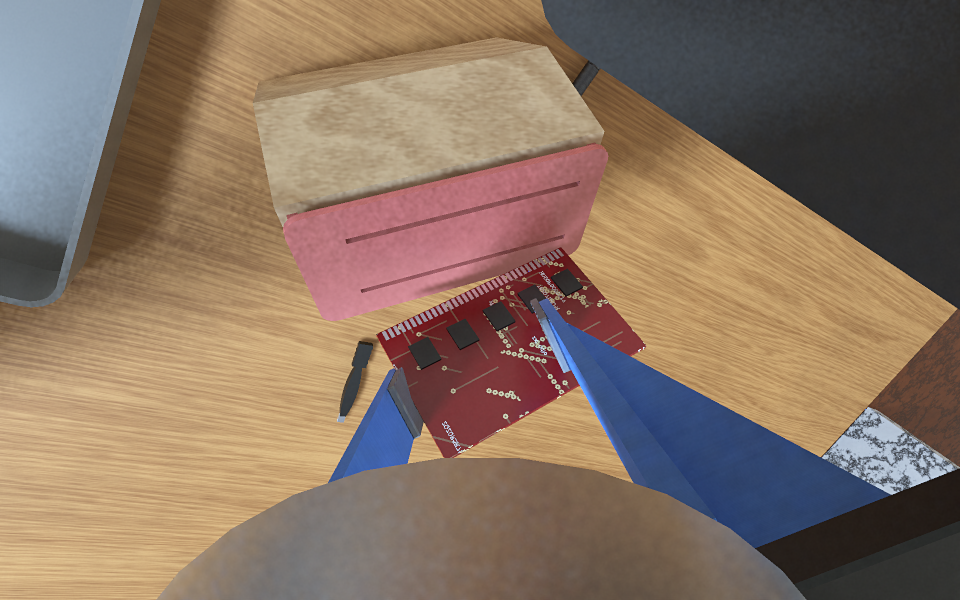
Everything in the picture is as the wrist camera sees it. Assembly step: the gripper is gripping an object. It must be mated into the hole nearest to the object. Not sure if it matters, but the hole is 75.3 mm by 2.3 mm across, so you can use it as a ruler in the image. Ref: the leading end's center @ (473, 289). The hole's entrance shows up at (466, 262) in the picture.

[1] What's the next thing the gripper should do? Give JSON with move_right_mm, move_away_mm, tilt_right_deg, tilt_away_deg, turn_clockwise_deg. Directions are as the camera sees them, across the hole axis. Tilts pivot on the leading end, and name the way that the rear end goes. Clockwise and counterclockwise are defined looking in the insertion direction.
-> {"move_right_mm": 1.3, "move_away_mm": -4.3, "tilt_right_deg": -11, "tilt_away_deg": 0, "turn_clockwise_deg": 0}

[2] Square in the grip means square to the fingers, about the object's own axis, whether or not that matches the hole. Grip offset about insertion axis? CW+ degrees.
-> +19°

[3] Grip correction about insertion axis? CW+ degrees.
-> -19°

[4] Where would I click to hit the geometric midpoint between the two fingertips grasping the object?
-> (478, 351)

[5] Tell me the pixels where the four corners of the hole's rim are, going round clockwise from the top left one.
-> (363, 288), (562, 235), (561, 238), (364, 292)

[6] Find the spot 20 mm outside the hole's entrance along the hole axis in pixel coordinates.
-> (486, 309)

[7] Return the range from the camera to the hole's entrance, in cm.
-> 18.1 cm

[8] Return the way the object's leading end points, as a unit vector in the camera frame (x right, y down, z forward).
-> [-0.51, -0.73, 0.47]

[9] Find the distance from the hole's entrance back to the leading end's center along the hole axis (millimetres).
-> 8.4 mm

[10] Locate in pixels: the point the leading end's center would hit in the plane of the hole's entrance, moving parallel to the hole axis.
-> (465, 270)
